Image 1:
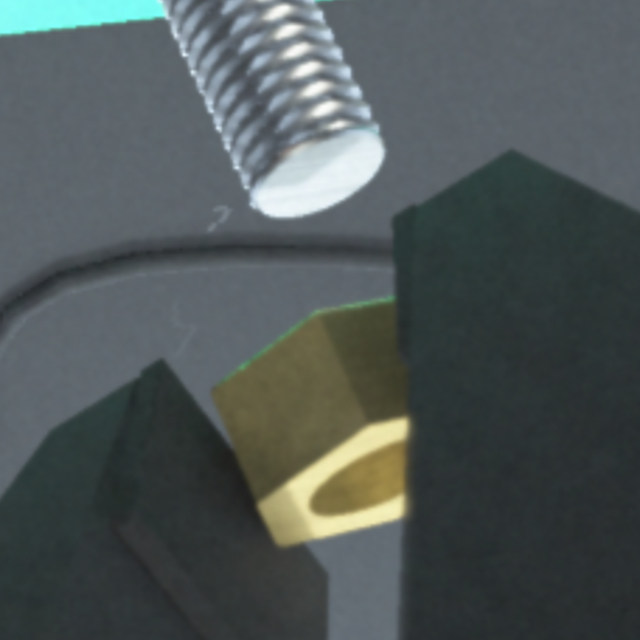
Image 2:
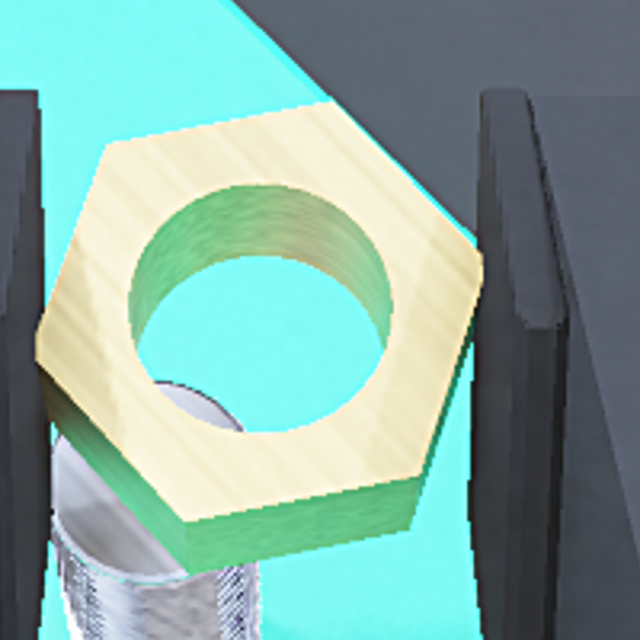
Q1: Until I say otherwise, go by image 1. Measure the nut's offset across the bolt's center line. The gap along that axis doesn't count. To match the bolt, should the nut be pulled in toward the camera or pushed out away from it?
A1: Pulled in
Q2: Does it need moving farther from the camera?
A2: No.
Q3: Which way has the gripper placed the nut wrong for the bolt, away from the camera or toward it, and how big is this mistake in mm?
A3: Away from the camera, 1.8 mm.
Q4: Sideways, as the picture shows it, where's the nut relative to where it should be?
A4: Too far left
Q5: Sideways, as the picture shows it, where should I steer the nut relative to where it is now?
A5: Further right
